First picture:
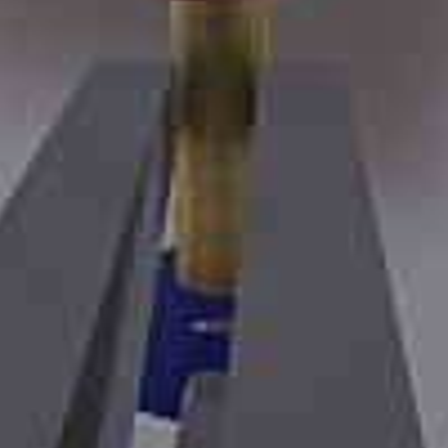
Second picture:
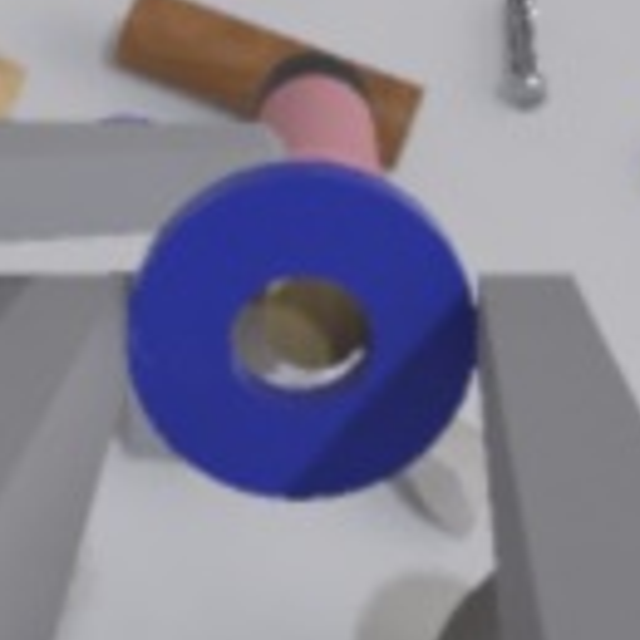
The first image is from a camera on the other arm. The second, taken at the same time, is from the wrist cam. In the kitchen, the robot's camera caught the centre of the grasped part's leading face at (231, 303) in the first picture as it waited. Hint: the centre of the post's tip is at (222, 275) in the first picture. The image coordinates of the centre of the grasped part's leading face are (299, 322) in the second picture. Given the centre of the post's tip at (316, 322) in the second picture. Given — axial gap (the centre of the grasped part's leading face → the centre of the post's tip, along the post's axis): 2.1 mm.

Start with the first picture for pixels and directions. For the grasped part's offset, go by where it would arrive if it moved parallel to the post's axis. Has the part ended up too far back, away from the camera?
No
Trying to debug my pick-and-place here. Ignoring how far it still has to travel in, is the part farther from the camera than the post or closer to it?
Closer
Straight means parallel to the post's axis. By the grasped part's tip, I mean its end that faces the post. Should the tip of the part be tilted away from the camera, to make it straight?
Yes
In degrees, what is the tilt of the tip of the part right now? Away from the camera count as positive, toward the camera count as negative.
-3°
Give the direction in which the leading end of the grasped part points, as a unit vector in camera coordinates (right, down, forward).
[-0.03, -0.94, -0.33]
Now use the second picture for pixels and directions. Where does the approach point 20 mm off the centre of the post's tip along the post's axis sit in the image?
(317, 432)
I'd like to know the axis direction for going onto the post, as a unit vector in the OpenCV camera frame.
[0.09, -0.36, 0.93]
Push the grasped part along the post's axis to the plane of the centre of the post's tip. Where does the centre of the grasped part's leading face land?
(299, 312)
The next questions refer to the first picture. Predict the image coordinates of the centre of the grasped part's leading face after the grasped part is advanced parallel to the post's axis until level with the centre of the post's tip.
(231, 282)
